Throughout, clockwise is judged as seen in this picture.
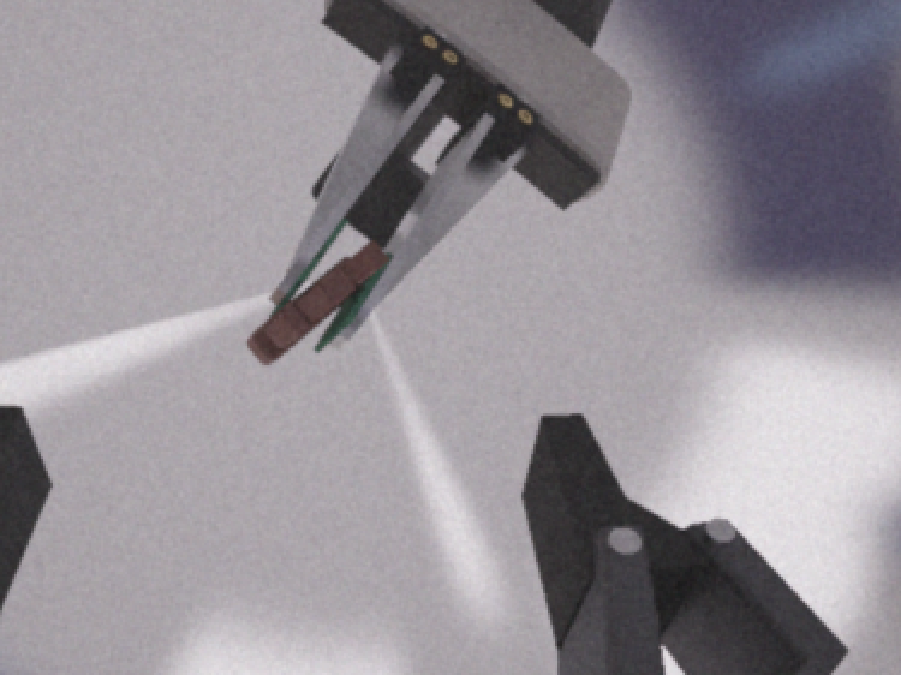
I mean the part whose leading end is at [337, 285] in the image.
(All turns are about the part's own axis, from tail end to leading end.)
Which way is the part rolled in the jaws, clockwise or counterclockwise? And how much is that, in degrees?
clockwise, 14°
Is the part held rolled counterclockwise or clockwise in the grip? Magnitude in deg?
clockwise, 14°
